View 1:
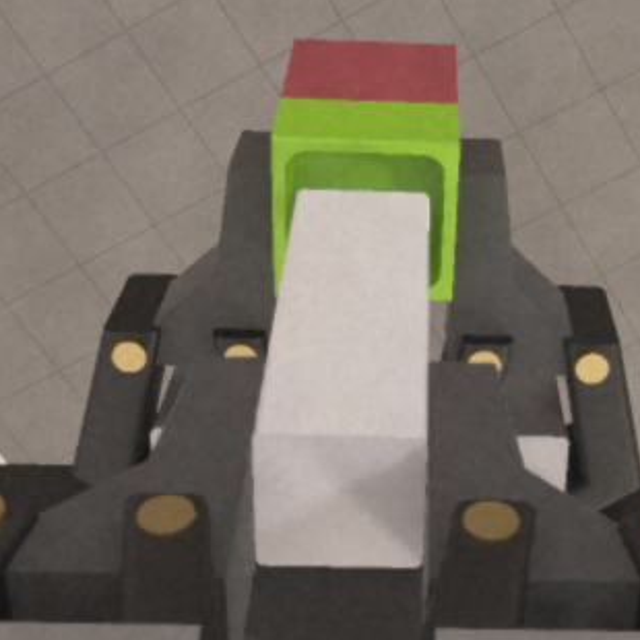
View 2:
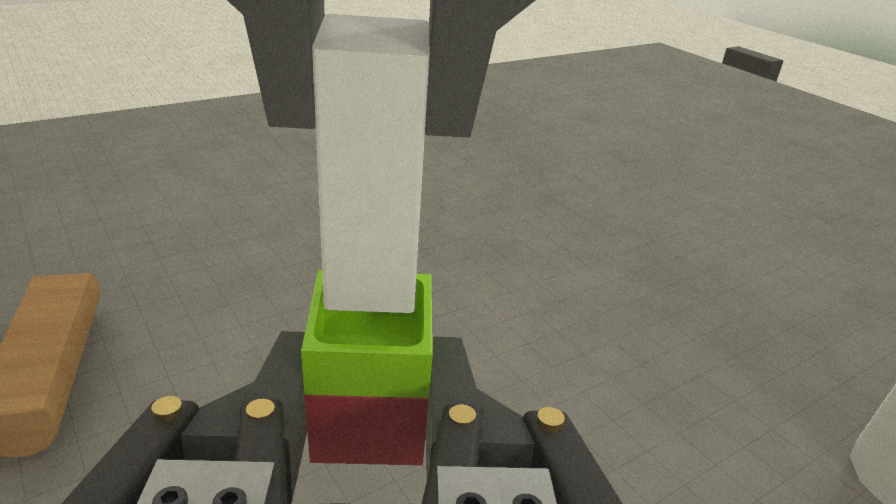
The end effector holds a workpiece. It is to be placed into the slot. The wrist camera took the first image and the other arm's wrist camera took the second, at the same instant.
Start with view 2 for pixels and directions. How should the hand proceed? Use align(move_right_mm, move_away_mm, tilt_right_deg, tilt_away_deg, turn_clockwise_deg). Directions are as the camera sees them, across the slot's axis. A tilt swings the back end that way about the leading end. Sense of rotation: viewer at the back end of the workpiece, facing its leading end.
align(0.0, 0.0, 0, 0, 0)
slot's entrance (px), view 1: (364, 223)
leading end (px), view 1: (362, 247)
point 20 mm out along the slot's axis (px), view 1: (356, 309)
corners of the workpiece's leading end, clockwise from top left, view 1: (296, 188), (429, 193), (424, 304), (297, 300)
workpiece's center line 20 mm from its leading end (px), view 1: (354, 340)
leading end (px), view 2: (371, 283)
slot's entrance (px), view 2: (371, 308)
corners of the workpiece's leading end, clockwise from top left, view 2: (333, 255), (415, 259), (414, 313), (323, 309)
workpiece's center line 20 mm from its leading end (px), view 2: (372, 190)
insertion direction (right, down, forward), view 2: [-0.07, 0.81, 0.59]
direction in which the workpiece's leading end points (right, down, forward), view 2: [-0.07, 0.81, 0.59]
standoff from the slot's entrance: 6.2 mm
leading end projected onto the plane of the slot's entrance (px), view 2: (371, 308)
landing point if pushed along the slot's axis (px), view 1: (364, 223)
